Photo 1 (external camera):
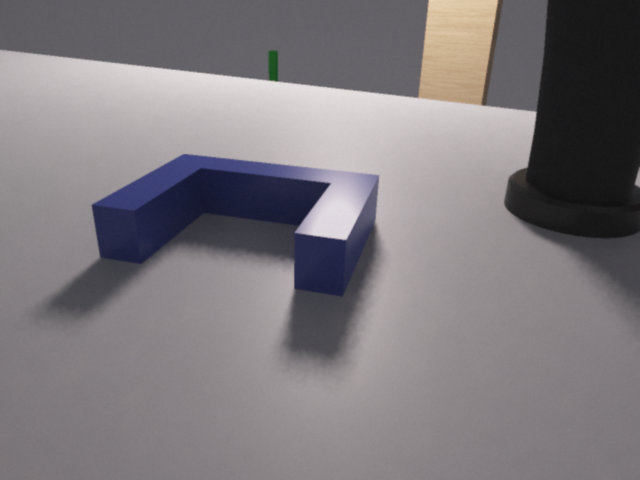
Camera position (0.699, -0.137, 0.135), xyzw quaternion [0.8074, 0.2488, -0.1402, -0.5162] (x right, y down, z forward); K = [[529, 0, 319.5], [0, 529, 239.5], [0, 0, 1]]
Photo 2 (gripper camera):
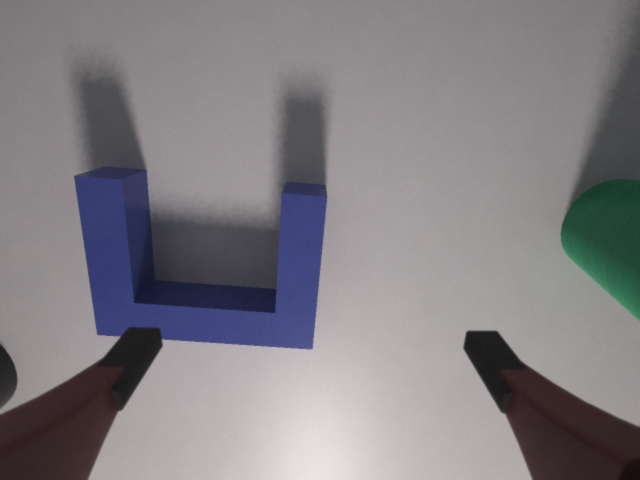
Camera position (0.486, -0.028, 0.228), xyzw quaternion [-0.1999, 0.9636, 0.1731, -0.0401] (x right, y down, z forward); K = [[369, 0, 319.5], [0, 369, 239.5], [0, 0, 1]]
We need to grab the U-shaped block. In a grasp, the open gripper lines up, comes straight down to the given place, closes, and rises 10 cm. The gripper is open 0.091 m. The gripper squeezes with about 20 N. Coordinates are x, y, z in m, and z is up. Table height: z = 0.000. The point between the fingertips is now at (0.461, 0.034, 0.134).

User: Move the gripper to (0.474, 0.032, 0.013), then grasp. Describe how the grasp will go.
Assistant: It's held firmly, and lifts cleanly.
